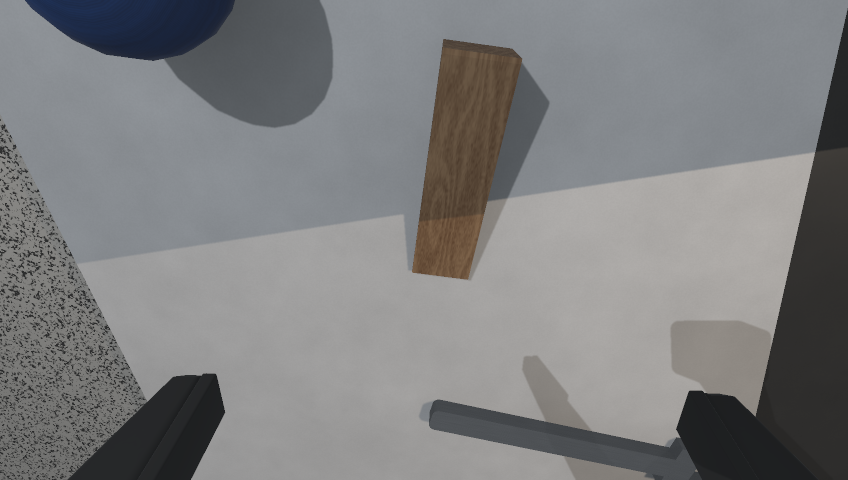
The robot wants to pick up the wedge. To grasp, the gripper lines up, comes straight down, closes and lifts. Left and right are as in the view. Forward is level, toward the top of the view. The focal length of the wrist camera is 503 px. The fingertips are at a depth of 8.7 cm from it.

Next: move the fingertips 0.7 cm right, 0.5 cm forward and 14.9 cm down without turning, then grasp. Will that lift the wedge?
Yes.

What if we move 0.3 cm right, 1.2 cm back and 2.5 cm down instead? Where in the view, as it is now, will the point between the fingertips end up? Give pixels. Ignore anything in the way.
(458, 358)

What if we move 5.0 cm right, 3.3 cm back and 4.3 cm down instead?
(625, 381)
